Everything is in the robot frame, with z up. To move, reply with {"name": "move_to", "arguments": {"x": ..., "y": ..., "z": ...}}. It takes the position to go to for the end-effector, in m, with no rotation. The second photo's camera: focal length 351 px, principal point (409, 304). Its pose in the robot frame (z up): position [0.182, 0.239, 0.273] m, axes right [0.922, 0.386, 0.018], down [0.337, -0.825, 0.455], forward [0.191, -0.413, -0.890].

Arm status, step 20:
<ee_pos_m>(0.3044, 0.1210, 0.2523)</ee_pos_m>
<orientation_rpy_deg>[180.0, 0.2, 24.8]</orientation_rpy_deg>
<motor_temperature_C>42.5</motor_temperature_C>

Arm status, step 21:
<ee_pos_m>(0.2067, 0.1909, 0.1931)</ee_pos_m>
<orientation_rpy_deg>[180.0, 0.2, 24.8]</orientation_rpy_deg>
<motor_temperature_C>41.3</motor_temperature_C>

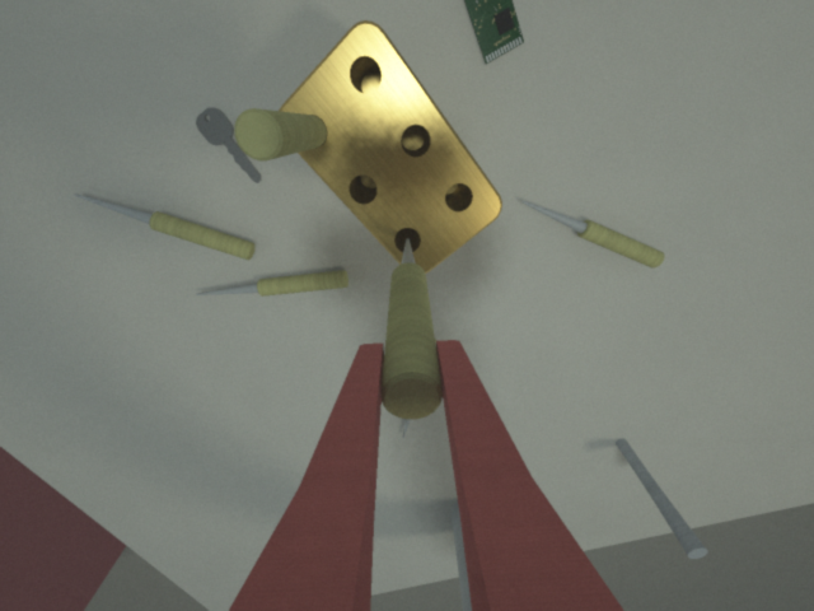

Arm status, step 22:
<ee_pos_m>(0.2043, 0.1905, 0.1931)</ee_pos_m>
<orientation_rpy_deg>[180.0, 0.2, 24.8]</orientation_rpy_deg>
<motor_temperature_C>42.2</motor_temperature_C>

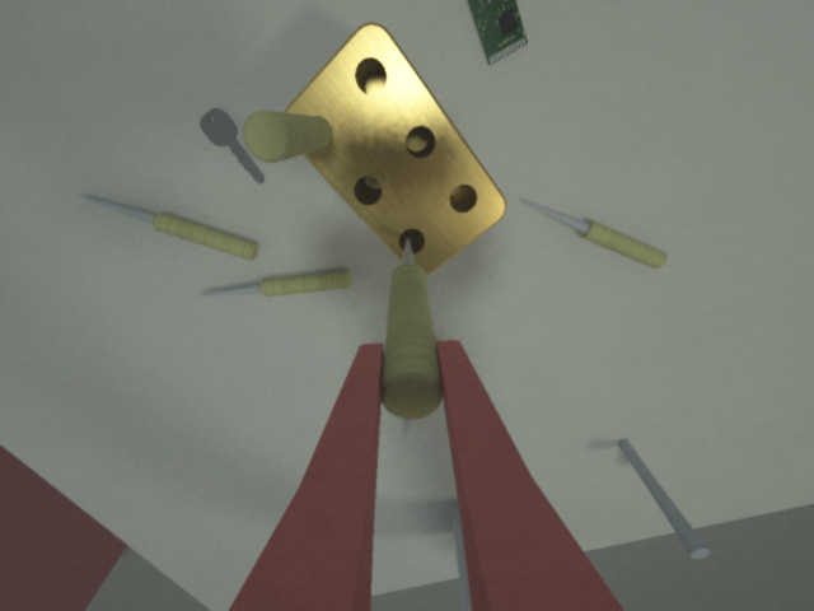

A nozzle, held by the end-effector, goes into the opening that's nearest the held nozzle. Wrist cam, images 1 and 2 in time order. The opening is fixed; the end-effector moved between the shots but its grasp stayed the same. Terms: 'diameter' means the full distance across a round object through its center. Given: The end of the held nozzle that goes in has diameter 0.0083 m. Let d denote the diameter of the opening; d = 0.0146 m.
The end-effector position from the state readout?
(0.2043, 0.1905, 0.1931)

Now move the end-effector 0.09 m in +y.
{"name": "move_to", "arguments": {"x": 0.2043, "y": 0.2805, "z": 0.1931}}

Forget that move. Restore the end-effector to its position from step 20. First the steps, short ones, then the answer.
Now at (0.2043, 0.1905, 0.1931)
Move by (0.1001, -0.0695, 0.0592)
x: 0.2043 + 0.1001 = 0.3044
y: 0.1905 - 0.0695 = 0.1210
z: 0.1931 + 0.0592 = 0.2523
=> {"name": "move_to", "arguments": {"x": 0.3044, "y": 0.1210, "z": 0.2523}}
